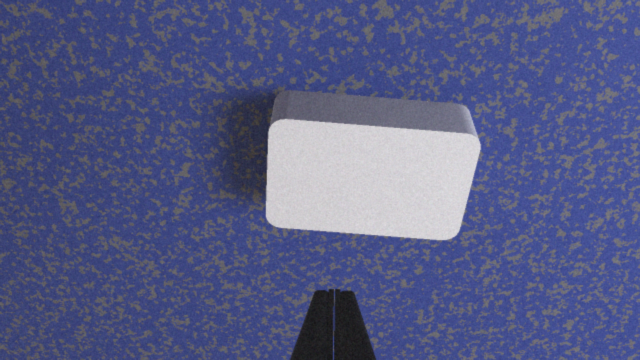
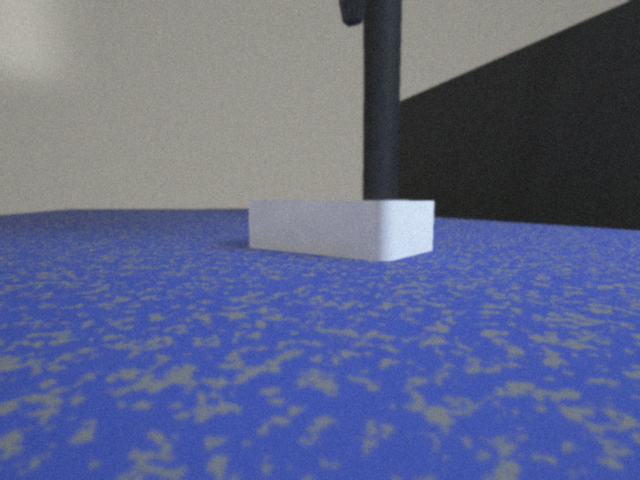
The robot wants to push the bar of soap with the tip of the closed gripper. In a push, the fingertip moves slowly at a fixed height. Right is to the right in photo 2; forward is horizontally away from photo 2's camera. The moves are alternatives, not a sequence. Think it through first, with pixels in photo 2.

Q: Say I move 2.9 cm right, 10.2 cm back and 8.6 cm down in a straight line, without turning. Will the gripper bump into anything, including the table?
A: Path of the gripper's tip: [352, 23] to [470, 172]
Height above the table: 11.7 cm to 3.1 cm
Nothing is in the way.
Answer: No.

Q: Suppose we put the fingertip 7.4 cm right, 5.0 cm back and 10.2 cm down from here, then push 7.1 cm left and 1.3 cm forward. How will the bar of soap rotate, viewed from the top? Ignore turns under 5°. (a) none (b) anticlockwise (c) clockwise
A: Center of mass: [338, 224]
Path: [527, 219] to [362, 217]
The line of the push goes through the center of mass.
That leaves almost no lever to turn it.
Answer: a

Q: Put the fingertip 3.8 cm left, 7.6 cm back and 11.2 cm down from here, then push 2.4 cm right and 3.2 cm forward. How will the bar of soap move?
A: Center of mass: [338, 224]
Path: [262, 245] to [325, 237]
The line of the push goes through the center of mass.
That leaves almost no lever to turn it.
Answer: It slides along with almost no turn.

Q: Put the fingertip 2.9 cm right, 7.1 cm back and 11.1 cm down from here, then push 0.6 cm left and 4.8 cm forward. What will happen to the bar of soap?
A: Center of mass: [338, 224]
Path: [439, 243] to [399, 233]
Looking along the push, its line passes 3.3 cm right of the center of mass.
Pushing on the right turns it counterclockwise.
Answer: It slides, and turns counterclockwise by about 35° (seen from above).

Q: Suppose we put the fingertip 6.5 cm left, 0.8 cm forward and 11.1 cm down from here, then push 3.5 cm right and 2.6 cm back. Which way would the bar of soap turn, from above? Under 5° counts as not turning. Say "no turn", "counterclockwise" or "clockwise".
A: Center of mass: [338, 224]
Path: [237, 228] to [294, 232]
The line of the push goes through the center of mass.
That leaves almost no lever to turn it.
Answer: no turn
